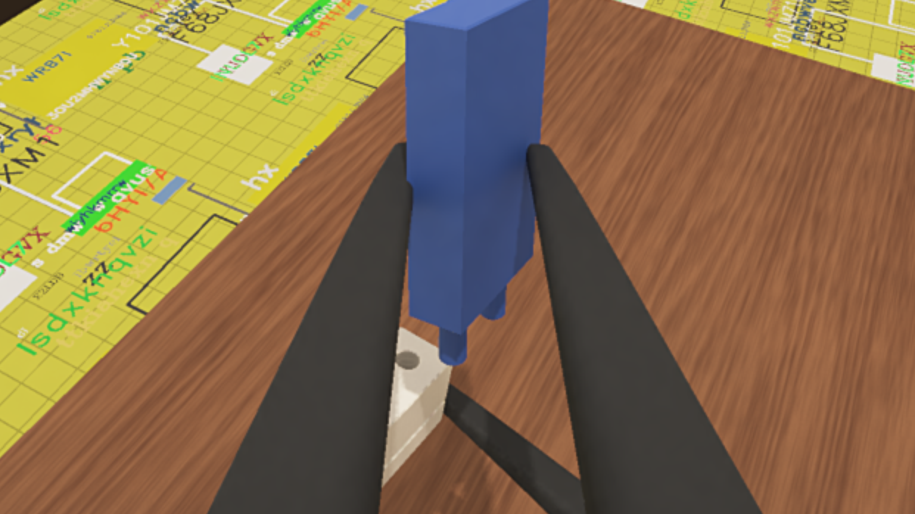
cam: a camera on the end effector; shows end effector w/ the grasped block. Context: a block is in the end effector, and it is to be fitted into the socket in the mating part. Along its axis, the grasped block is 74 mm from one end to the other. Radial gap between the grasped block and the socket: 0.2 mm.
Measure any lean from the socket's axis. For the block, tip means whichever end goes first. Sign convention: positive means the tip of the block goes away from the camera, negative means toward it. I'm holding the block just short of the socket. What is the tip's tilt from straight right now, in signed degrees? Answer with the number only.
-4
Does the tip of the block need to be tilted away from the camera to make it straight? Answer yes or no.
yes
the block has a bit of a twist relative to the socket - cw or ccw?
ccw
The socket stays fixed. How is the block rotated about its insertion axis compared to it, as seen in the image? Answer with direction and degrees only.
counterclockwise 2 degrees
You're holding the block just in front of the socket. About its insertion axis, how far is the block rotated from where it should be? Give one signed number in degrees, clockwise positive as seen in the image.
-2°
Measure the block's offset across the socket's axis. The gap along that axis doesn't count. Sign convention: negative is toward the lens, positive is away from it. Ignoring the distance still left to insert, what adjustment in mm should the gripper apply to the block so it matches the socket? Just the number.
6.0
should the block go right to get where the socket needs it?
no
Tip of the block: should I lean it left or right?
Left.
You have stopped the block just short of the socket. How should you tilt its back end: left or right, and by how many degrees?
Right, 8°
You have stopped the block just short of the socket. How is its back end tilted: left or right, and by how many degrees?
Left, 8°
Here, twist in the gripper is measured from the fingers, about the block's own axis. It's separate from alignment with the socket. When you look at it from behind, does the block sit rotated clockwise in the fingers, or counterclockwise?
clockwise
